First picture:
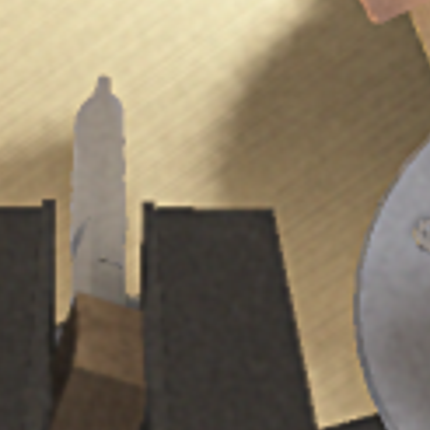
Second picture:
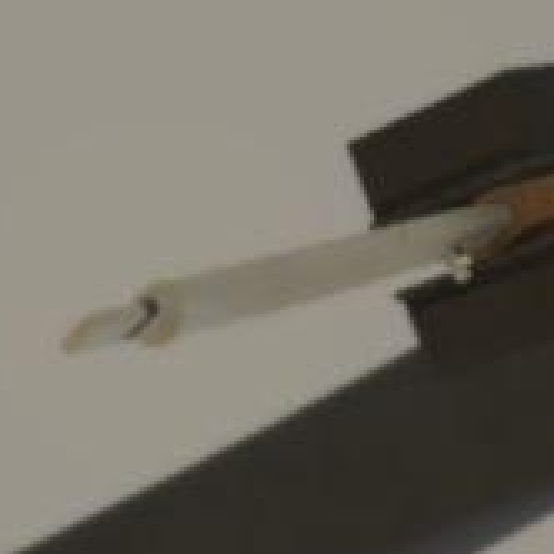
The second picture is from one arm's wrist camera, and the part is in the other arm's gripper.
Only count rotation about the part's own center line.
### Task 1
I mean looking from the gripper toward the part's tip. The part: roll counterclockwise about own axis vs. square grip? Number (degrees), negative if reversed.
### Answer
-19
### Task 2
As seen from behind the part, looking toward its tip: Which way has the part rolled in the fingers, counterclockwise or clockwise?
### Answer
clockwise
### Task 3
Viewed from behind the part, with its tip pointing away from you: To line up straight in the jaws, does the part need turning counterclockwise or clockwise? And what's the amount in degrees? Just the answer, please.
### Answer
19° counterclockwise
